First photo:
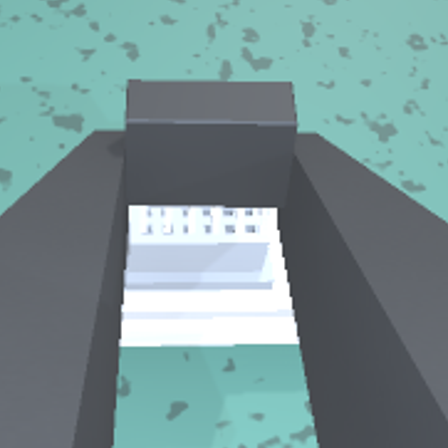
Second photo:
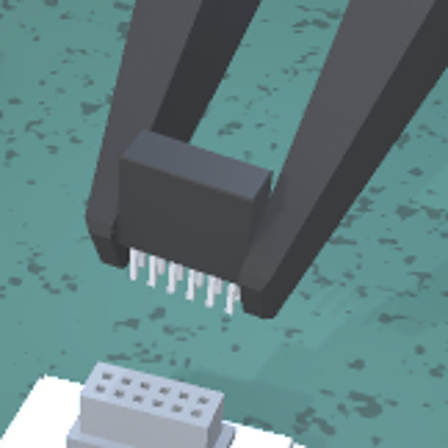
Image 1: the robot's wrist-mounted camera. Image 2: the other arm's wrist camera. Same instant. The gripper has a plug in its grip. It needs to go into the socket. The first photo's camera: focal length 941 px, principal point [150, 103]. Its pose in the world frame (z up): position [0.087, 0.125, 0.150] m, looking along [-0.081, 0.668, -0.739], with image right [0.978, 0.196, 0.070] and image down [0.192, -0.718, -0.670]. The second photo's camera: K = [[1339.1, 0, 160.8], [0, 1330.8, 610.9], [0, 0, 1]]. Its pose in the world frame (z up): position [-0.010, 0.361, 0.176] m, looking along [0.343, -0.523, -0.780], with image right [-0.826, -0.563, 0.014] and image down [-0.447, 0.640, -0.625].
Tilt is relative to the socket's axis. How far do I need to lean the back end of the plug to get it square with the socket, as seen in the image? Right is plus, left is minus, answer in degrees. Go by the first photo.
5°
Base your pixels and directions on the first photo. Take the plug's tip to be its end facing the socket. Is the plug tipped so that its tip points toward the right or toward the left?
Its tip points toward the right.
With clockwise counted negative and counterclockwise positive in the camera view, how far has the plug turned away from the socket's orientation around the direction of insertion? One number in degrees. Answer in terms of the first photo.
-4°
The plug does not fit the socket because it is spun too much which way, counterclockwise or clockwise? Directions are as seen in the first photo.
clockwise
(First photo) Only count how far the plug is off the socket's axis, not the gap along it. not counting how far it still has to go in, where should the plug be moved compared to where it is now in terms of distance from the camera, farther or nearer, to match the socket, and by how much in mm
farther, 11.0 mm
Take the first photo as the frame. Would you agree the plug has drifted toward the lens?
Yes
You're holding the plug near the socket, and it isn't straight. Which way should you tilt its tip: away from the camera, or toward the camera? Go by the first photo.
away
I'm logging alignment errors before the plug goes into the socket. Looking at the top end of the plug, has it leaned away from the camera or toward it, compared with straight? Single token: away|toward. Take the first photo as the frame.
away
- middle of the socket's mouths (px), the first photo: [198, 220]
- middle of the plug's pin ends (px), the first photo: [202, 221]
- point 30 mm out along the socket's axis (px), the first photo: [220, 100]
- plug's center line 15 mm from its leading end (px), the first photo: [207, 152]
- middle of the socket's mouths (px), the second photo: [151, 393]
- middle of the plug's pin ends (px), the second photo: [185, 287]
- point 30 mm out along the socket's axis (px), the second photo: [153, 247]
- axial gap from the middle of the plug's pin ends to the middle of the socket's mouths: 15.1 mm
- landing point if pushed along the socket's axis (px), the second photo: [183, 357]
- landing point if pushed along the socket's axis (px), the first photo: [192, 275]
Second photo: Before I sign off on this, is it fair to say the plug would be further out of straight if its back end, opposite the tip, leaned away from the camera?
No
